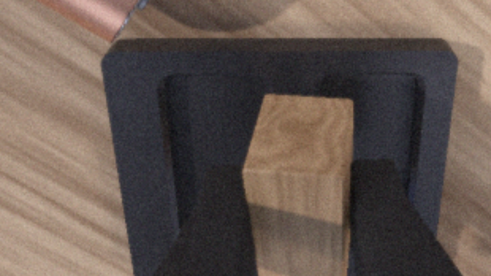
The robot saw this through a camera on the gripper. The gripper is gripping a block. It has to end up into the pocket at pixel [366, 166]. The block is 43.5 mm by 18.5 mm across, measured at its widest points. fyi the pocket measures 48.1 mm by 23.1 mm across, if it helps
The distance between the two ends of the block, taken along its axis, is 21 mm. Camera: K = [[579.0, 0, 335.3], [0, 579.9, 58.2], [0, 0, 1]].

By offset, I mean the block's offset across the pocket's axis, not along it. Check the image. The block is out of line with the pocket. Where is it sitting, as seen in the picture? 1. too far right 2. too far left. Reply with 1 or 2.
2
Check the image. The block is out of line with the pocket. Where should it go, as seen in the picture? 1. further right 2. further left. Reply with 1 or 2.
1
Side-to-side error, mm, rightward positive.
-13 mm
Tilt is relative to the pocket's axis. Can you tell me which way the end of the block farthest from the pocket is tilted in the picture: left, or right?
Left
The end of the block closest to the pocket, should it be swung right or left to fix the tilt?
It should be swung left.
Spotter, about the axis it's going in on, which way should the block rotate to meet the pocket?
Clockwise
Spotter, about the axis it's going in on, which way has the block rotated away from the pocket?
Counterclockwise
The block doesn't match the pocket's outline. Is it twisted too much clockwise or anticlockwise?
anticlockwise
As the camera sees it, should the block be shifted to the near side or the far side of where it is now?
the far side
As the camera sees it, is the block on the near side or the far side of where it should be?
the near side
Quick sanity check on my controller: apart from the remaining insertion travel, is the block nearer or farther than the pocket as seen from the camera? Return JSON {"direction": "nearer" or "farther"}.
{"direction": "nearer"}
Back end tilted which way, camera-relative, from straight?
Away from the camera.
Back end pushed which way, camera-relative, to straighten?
Toward the camera.
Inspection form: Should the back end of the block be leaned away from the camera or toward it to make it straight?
The back end should be leaned 12° toward the camera.
